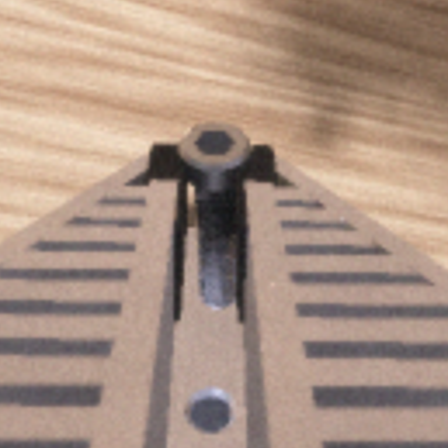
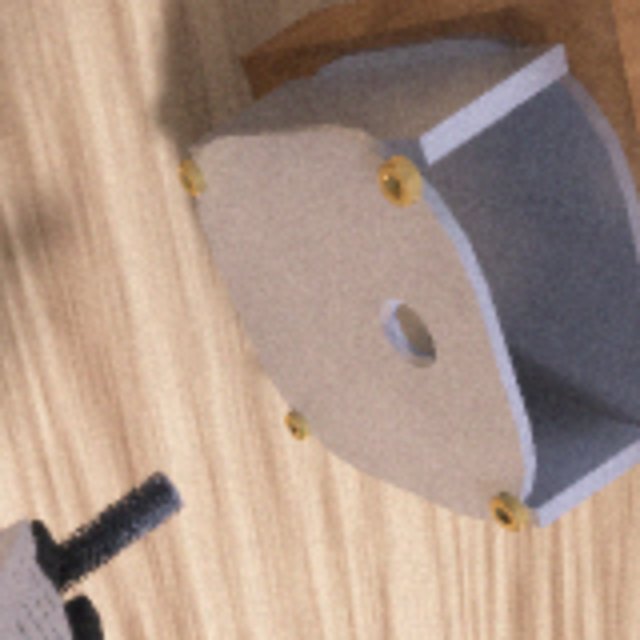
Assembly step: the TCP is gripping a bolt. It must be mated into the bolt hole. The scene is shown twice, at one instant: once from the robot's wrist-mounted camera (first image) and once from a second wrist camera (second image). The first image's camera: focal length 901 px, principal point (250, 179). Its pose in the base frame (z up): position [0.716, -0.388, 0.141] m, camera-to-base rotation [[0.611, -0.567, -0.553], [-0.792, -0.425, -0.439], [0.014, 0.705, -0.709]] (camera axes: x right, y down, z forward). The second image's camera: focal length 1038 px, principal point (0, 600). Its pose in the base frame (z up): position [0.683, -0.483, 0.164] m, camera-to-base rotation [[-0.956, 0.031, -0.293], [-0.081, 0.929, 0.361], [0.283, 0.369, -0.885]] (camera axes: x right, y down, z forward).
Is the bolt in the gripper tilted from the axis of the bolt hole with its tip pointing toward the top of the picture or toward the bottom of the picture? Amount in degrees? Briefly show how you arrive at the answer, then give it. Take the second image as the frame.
Tip at (171, 489)
10 mm back along its center line: (103, 538)
If it were straight, that would be at (102, 535)
The difference has a component of 2.6 px toward the bottom of the picture
At about 8.39 px/mm, that's 2.6 / 8.39 = 0.3 mm
Its tail end leans asin(0.3 / 10) = 2° that way, so its tip points toward the top of the picture
=> 2 deg up

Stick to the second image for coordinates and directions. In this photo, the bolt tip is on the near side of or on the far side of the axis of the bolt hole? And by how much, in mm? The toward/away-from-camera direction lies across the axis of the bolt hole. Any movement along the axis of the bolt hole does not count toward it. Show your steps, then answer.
The second image: tip at (171, 489), bolt hole at (407, 334)
The first image: tip at (218, 294), bolt hole at (211, 410)
Let g be the gap along the axis, d the offset away from the second image's camera, and s the offset downward in the second image
s ≈ -0.6 mm
In the second image it looks 30.5 mm out along the axis: 0.89 g + 0.45 d = 30.5
In the first image it looks 17.4 mm out along the axis: 0.51 g + 0.76 d - 0.41 s = 17.4
Solving: g = 34.6 mm, d = -0.6 mm
=> 0.6 mm to the near side
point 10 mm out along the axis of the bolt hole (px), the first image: (211, 380)
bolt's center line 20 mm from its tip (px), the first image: (216, 204)
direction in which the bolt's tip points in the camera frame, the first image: [-0.01, 0.71, 0.71]
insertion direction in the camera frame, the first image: [-0.04, 0.71, 0.70]
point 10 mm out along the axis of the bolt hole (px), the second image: (339, 380)
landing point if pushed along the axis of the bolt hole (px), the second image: (406, 329)
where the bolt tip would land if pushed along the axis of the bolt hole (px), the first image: (215, 411)

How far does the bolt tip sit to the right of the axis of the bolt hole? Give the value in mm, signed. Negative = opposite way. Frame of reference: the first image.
0.8
